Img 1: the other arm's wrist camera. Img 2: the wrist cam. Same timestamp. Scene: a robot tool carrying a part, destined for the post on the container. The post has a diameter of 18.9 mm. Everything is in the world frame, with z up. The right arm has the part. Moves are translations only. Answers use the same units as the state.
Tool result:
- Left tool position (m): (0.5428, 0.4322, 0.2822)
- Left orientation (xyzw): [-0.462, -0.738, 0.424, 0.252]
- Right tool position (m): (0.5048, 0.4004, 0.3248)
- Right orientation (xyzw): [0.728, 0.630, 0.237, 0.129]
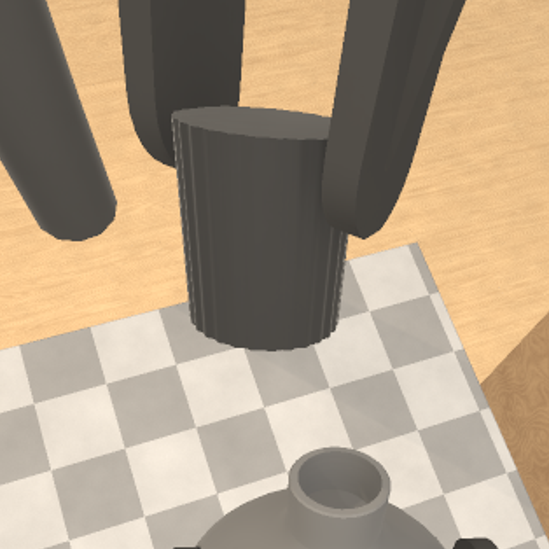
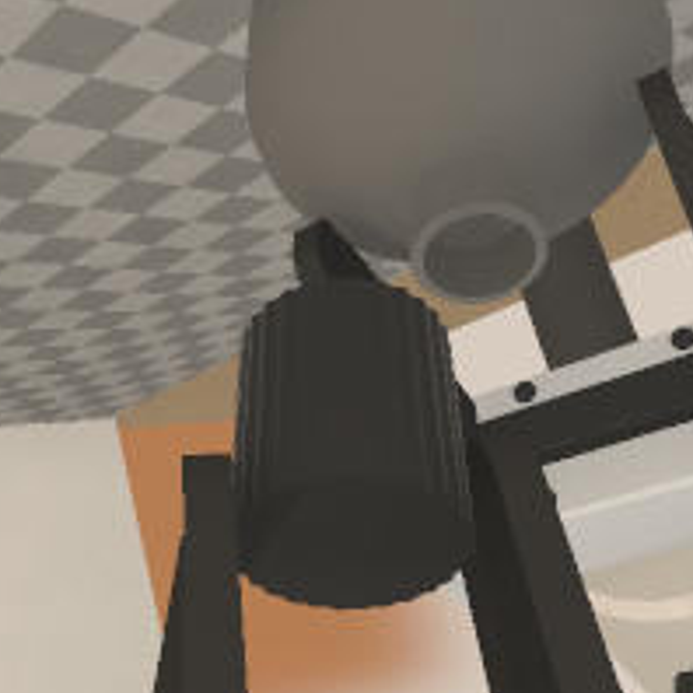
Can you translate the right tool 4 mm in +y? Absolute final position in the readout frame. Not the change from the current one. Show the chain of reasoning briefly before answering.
Now at (0.5048, 0.4004, 0.3248)
Move by (0.0000, 0.0040, 0.0000)
x: 0.5048 + 0.0000 = 0.5048
y: 0.4004 + 0.0040 = 0.4044
z: 0.3248 + 0.0000 = 0.3248
Answer: (0.5048, 0.4044, 0.3248)
